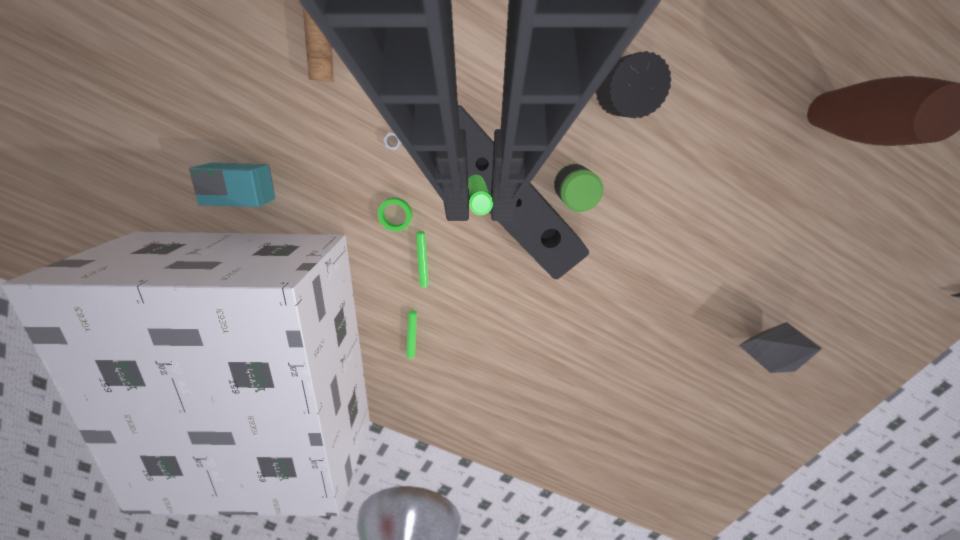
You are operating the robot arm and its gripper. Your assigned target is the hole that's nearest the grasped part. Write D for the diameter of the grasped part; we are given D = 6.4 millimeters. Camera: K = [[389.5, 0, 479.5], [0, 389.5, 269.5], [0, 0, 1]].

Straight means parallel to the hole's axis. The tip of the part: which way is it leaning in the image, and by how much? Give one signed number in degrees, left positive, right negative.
3°

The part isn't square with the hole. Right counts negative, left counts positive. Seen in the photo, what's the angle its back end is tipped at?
-3°

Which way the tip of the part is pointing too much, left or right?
It points too much to the left.

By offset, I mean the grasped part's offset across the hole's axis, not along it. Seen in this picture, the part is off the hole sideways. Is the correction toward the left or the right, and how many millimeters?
Toward the right, 2.7 mm

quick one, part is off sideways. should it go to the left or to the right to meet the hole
to the right

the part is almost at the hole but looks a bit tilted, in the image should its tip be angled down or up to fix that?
its tip should be angled up.

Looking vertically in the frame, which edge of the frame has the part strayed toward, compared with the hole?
The top edge
